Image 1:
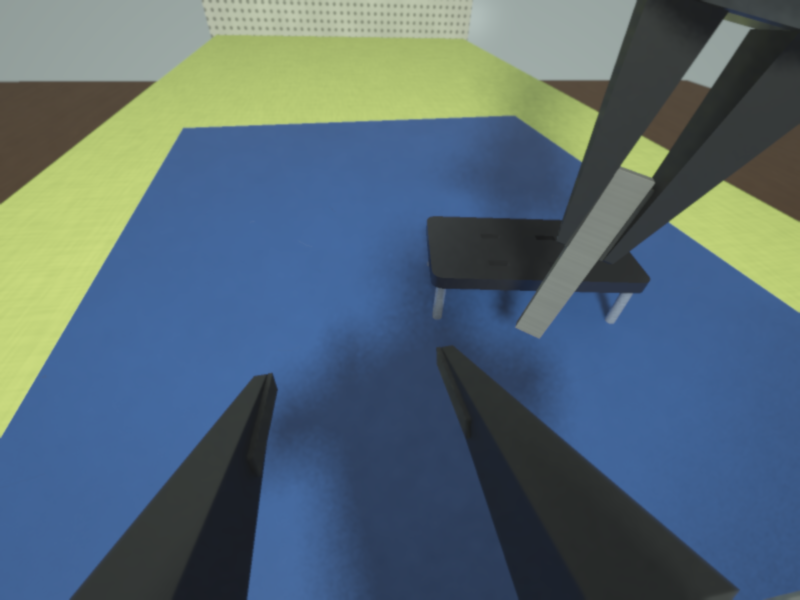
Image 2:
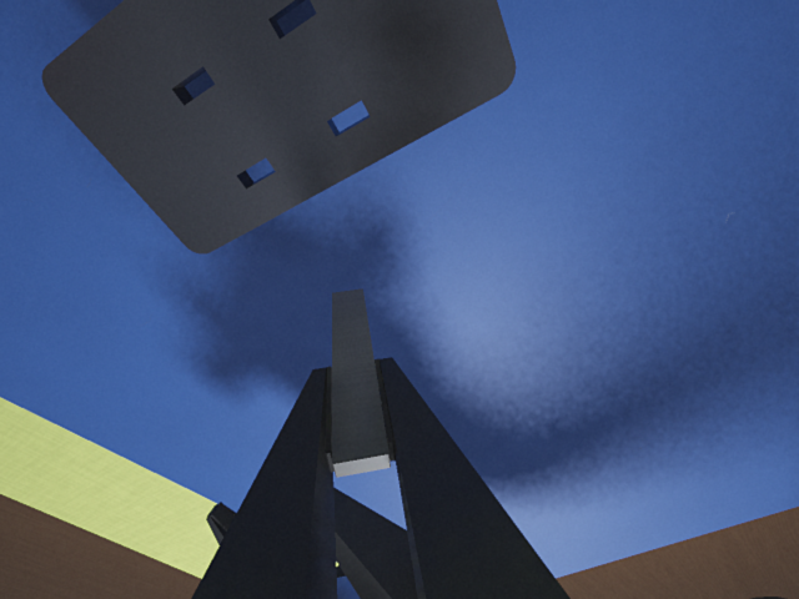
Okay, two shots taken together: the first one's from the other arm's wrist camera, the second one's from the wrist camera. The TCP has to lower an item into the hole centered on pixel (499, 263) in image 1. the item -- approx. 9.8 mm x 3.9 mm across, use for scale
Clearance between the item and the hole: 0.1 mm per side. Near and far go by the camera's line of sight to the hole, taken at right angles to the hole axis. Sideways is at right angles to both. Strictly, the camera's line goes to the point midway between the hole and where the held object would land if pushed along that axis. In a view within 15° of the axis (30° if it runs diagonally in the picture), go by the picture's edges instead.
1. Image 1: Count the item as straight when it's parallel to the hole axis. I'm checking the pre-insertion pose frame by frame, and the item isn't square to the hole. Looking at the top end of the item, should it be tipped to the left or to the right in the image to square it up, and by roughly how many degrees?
To the left, about 9.7°

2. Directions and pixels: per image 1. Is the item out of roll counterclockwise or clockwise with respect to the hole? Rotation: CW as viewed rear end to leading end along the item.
clockwise

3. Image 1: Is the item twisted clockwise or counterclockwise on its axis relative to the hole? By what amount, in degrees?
23.7 degrees clockwise

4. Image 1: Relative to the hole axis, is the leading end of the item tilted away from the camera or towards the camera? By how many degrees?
4.6 degrees towards

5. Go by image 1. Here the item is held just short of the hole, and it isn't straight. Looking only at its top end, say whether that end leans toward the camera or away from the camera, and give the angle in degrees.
Away from the camera, 4.6°

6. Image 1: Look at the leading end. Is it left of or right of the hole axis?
right

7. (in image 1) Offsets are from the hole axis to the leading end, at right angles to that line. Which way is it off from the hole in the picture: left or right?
Right

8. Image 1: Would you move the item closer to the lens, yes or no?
No

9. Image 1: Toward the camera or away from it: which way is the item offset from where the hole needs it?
Toward
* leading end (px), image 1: [527, 330]
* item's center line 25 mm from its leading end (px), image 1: [560, 282]
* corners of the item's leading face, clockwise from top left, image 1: [516, 321], [540, 332], [539, 338], [514, 327]
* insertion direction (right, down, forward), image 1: [-0.03, 0.73, 0.68]
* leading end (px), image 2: [348, 295]
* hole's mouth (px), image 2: [255, 173]
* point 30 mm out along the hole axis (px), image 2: [208, 215]
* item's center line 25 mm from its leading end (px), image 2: [352, 339]
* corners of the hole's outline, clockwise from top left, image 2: [236, 175], [265, 157], [275, 171], [246, 189]
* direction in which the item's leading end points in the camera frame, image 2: [-0.15, -0.47, 0.87]
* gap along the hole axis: 1 mm
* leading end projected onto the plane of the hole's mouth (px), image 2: [348, 293]
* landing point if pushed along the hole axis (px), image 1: [526, 332]
